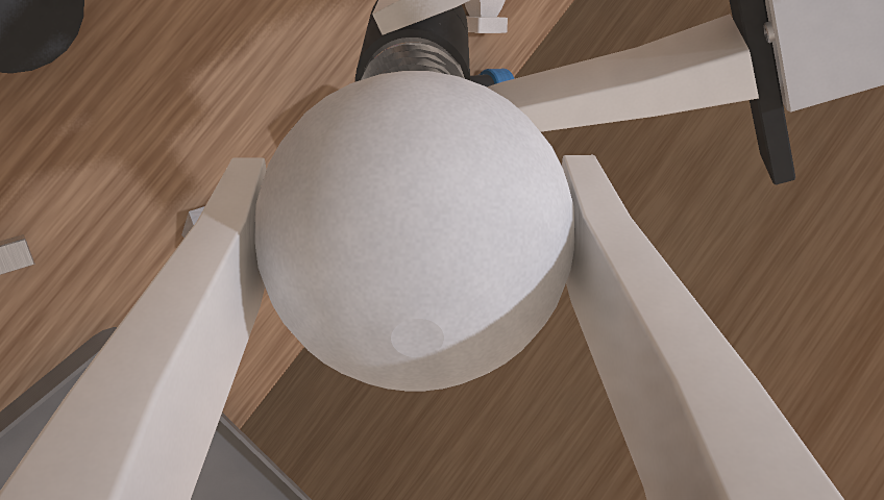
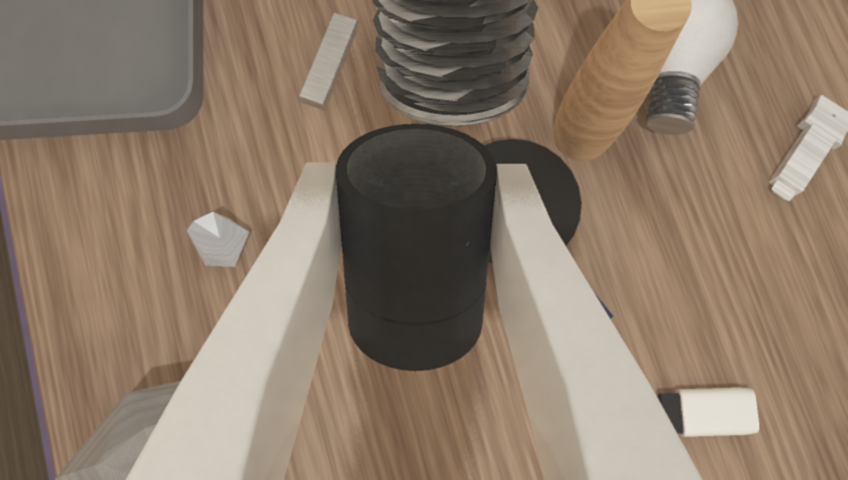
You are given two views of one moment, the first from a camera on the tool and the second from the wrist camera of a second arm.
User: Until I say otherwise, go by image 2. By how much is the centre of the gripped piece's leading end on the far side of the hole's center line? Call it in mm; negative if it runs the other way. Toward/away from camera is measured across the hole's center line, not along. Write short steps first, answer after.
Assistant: Image 2: leading end at (453, 87), hole at (416, 166)
Image 1: leading end at (413, 90), hole at (412, 85)
Let g be the gap along the axis, d the offset away from image 2's camera, and s the offset to the right in image 2
s ≈ 6.3 mm
In image 2 it looks 13.5 mm out along the axis: 0.82 g + 0.57 d - 0.02 s = 13.5
In image 1 it looks 0.4 mm across the axis (right is positive): -0.89 d - 0.46 s = 0.4
Solving: g = 19.2 mm, d = -3.7 mm
So: -3.7
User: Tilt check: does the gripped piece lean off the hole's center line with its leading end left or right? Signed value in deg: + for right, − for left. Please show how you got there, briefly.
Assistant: Leading end at (453, 87)
10 mm back along its center line: (454, 32)
If it were straight, that would be at (455, 31)
The difference has a component of 1.5 px left
At about 6.22 px/mm, that's 1.5 / 6.22 = 0.2 mm
Its back end leans asin(0.2 / 10) = 1° that way, so its leading end points right
So: +1
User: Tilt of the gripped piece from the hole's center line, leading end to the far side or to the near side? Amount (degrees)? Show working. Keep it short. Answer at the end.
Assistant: If it were straight, the gripped piece would be seen about 61° from end-on
It's seen about 59° from end-on
Its back end leans 61 - 59 = 2° to the near side, so its leading end points to the far side
So: Far side, 2 degrees
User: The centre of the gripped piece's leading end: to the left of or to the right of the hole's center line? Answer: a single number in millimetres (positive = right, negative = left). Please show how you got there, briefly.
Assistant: Leading end at (453, 87), hole at (416, 166)
Gap along the axis ≈ 19.2 mm
Pushed straight in, it lands at (449, 178)
Its miss has a component of 33.4 px right
Scale that way ≈ 5.29 px/mm
Offset = 33.4 / 5.29 = 6.3 mm
So: +6.3
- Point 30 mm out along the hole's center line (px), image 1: (407, 138)
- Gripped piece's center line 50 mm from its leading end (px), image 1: (415, 204)
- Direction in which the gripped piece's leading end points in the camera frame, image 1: [-0.04, -0.59, 0.80]
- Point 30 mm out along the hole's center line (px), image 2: (417, 16)
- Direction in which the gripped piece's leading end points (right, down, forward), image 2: [0.01, 0.73, 0.68]
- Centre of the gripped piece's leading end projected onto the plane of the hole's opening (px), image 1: (416, 59)
